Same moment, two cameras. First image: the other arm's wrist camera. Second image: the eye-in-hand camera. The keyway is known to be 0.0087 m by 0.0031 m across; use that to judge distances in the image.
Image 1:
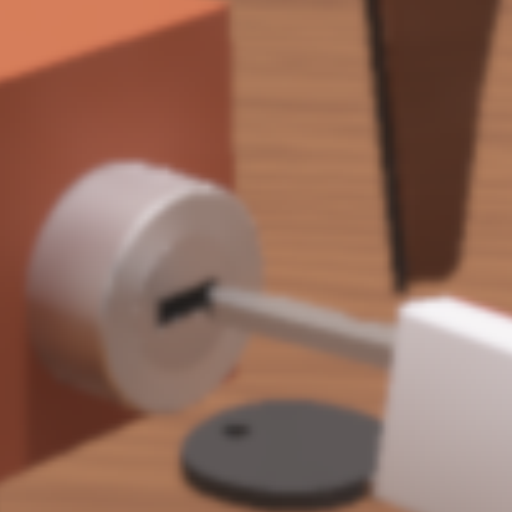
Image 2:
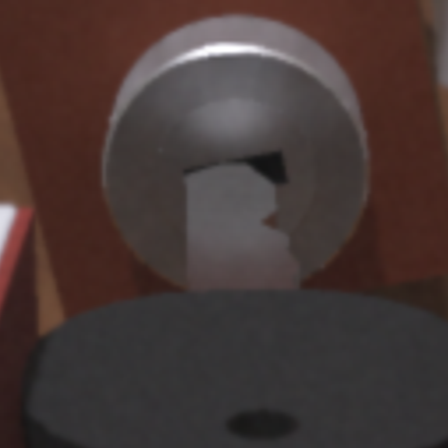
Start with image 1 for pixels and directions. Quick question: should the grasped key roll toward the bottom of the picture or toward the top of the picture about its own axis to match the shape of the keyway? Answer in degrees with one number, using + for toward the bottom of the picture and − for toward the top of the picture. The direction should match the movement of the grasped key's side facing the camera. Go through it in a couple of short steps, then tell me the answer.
Across its tip, its midline runs from (215, 312) to (217, 289)
Matched to the keyway, that would run from (216, 311) to (215, 289)
So it's rolled about 12° toward the top of the picture
Answer: 12
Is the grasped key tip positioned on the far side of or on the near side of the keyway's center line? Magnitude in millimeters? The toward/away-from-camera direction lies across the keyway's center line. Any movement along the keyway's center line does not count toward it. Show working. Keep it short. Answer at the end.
Image 1: tip at (216, 300), keyway at (186, 302)
Image 2: tip at (232, 177), keyway at (235, 176)
Let g be the gap along the axis, d the offset away from image 1's camera, and s the offset downward in image 1
s ≈ -1.1 mm
In image 1 it looks 2.7 mm out along the axis: 0.76 g + 0.65 d = 2.7
In image 2 it looks -0.2 mm across the axis (right is positive): 0.96 d - 0.28 s = -0.2
Solving: g = 4.0 mm, d = -0.5 mm
Answer: near side, 0.5 mm
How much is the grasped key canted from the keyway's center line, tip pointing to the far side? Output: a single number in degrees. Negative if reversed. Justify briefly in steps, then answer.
Tip at (216, 300)
10 mm back along its center line: (295, 321)
If it were straight, that would be at (292, 327)
The difference has a component of 1.7 px to the far side
At about 6.55 px/mm, that's 1.7 / 6.55 = 0.3 mm
Its back end leans asin(0.3 / 10) = 2° that way, so its tip points to the near side
Answer: -2
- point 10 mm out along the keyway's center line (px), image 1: (261, 328)
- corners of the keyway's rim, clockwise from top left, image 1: (154, 301), (216, 275), (217, 304), (155, 330)
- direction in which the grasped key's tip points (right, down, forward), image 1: [-0.78, -0.25, 0.57]
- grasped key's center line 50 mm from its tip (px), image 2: (259, 422)
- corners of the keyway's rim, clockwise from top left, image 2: (182, 169), (281, 149), (288, 183), (190, 202)
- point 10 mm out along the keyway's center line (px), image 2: (234, 216)
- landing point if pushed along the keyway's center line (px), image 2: (233, 162)
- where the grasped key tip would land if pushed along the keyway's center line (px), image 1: (186, 290)
